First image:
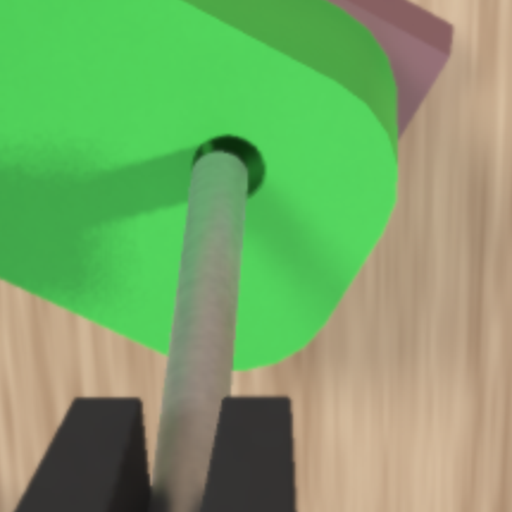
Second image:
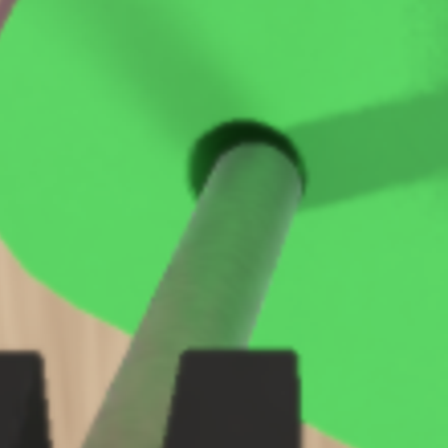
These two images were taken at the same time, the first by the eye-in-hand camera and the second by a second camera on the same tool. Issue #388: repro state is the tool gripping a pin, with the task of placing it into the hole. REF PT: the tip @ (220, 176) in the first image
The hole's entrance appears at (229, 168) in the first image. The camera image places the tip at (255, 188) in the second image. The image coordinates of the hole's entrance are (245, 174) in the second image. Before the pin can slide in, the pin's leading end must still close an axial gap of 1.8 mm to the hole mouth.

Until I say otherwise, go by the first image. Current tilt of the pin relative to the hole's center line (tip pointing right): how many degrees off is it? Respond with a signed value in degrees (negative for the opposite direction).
-3
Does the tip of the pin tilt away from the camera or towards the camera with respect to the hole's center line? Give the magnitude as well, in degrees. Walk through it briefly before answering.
If it were straight, the pin would be seen about 26° from end-on
It's seen about 32° from end-on
Its rear end leans 32 - 26 = 6° away from the camera, so its tip points towards the camera
=> Towards, 6 degrees
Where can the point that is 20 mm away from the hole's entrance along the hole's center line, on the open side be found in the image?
(210, 267)
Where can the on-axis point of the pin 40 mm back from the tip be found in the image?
(190, 453)
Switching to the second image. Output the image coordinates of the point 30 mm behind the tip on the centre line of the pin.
(182, 364)
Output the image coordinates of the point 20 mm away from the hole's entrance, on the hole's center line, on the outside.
(209, 321)
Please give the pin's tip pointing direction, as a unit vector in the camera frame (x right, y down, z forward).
[0.05, -0.32, 0.95]
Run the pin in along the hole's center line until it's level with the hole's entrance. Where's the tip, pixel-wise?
(258, 176)
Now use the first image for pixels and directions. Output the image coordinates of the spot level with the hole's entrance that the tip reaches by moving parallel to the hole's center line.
(221, 168)
